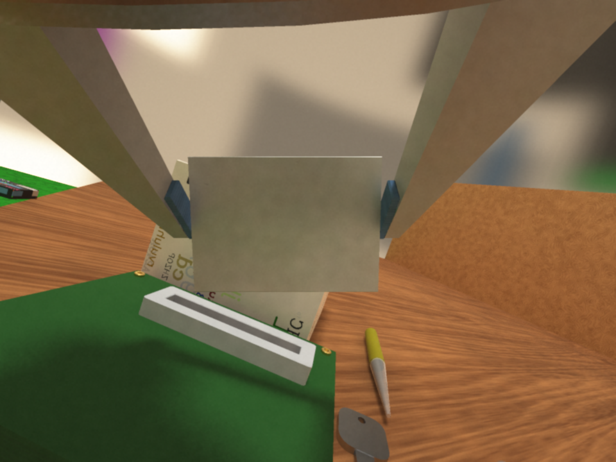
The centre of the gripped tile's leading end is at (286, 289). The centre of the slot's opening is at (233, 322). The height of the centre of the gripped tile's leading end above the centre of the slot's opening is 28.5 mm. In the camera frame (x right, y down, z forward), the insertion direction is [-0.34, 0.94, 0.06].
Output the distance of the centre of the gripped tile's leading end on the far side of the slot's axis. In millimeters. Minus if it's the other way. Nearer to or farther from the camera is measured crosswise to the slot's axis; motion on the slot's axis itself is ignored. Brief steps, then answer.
Lower end at (286, 289), slot at (233, 322)
Gap along the axis ≈ 28.5 mm
Pushed straight in, it lands at (259, 364)
Its miss has a component of 32.0 px to the near side
Scale that way ≈ 1.34 px/mm
Offset = 32.0 / 1.34 = 23.9 mm
Final answer: -23.9
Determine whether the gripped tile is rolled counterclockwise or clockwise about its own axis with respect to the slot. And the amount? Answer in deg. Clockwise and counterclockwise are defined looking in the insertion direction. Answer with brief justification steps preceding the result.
Across its lower end, its midline runs from (198, 289) to (375, 289)
Matched to the slot, that would run from (203, 285) to (378, 293)
So it's rolled about 8° counterclockwise
Final answer: Counterclockwise, 8°
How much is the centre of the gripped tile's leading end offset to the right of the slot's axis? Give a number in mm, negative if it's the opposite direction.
15.0
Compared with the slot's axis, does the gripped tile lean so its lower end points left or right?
Right
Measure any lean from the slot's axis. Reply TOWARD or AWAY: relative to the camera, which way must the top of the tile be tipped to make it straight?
AWAY
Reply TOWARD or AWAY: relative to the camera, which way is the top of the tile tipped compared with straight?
TOWARD
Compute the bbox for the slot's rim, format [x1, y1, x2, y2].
[165, 293, 301, 354]
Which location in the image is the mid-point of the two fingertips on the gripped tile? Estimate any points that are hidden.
(287, 230)
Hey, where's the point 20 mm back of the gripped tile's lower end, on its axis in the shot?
(286, 231)
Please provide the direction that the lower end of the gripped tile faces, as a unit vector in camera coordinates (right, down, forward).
[0.00, 0.99, 0.11]
